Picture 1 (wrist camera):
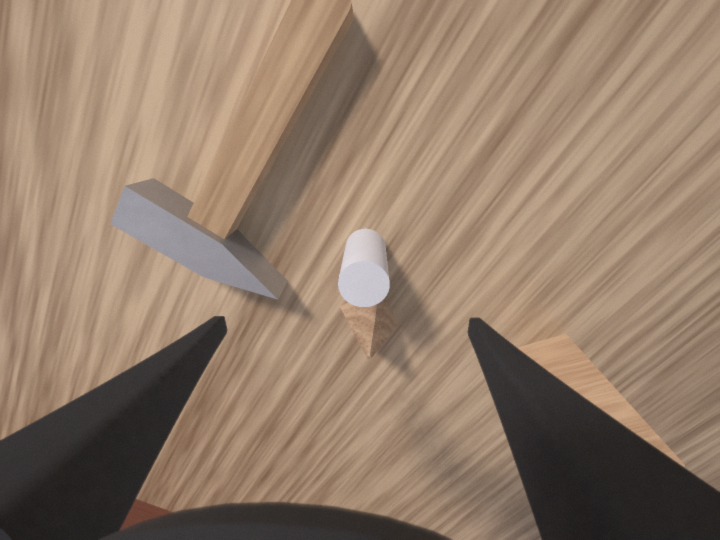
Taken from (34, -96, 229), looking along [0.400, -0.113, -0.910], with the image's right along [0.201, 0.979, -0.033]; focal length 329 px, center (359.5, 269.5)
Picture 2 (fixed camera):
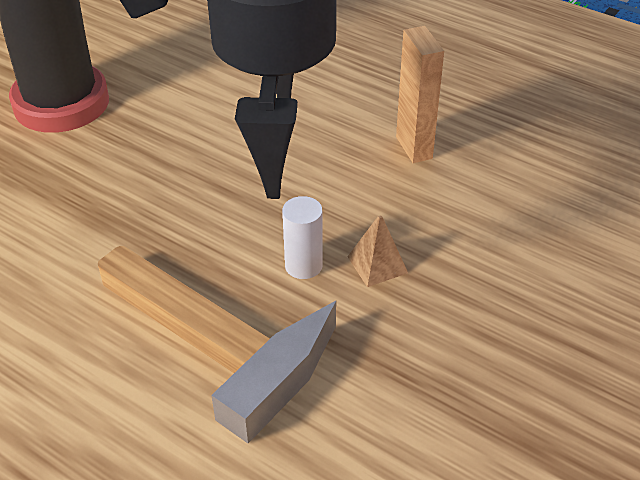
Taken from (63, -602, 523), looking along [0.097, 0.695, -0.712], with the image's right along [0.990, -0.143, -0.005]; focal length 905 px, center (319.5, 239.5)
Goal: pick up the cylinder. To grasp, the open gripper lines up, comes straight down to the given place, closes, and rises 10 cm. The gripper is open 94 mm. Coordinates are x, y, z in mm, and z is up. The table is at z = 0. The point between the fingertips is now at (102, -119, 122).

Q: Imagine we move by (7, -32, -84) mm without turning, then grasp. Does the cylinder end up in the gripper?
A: No.

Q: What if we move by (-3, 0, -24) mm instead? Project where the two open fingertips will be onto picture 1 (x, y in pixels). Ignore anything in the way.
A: (245, 288) and (453, 289)

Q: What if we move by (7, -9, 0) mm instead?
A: (212, 341) and (446, 343)

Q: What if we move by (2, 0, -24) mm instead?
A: (248, 298) and (454, 299)

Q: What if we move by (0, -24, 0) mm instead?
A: (169, 332) and (405, 334)

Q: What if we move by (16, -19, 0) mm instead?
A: (197, 362) and (424, 364)

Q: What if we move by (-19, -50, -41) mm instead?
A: (151, 260) and (339, 260)

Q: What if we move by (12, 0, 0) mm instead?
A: (237, 348) and (470, 350)

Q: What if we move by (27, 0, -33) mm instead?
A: (270, 330) and (454, 331)
